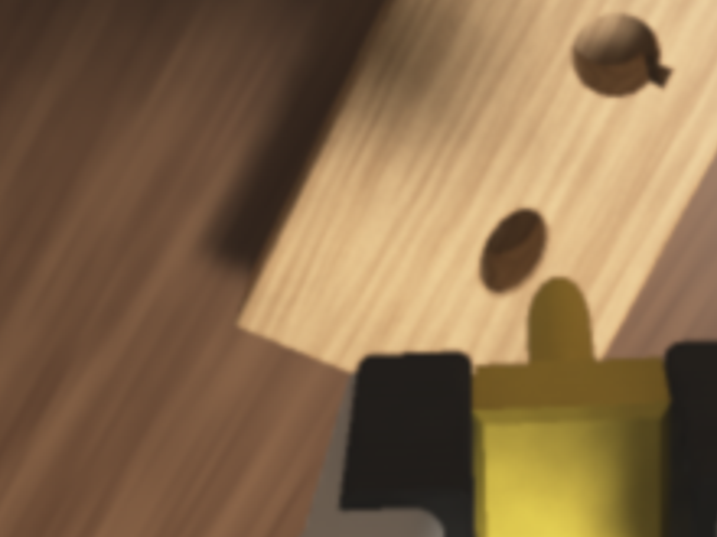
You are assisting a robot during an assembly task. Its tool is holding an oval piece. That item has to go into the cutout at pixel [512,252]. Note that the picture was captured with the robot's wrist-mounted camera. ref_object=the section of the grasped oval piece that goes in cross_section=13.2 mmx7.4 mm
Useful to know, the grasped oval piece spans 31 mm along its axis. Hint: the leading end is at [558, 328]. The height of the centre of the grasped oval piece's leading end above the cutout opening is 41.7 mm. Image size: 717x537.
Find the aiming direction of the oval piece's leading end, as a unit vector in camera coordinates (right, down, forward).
[-0.07, -0.27, 0.96]
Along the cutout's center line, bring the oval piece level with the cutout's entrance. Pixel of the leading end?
[551, 175]
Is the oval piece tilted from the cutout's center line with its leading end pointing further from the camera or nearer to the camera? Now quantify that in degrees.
1° nearer
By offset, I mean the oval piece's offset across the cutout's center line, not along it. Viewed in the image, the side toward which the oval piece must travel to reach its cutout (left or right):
Left
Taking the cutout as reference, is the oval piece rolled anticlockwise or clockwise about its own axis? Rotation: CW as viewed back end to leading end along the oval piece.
anticlockwise
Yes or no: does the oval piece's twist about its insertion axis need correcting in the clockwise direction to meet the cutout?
Yes
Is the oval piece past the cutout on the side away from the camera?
No
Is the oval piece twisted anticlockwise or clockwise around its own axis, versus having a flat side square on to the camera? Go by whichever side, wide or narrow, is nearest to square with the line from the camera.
clockwise
